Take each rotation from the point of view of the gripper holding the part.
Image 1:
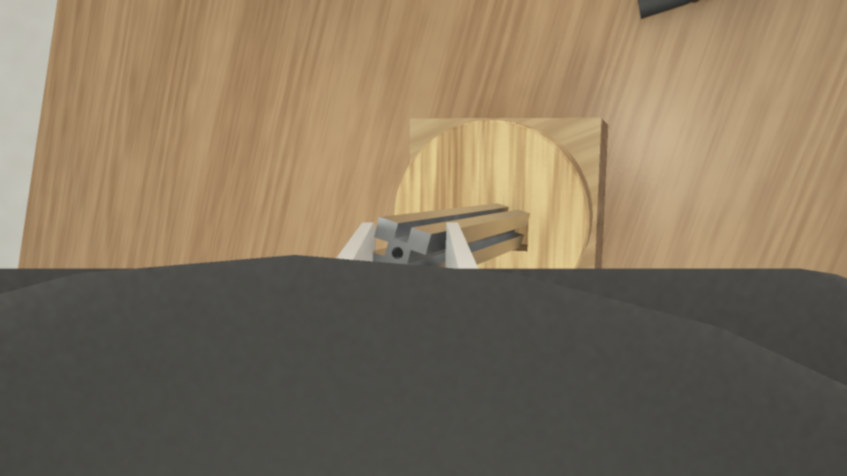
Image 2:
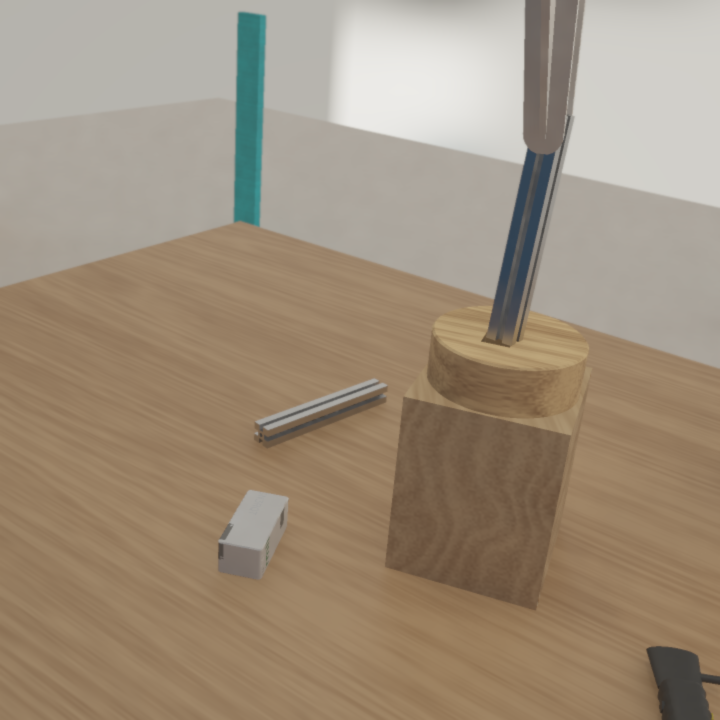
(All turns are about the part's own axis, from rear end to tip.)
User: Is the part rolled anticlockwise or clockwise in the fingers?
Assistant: clockwise
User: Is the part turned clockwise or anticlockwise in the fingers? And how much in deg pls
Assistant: clockwise, 16°
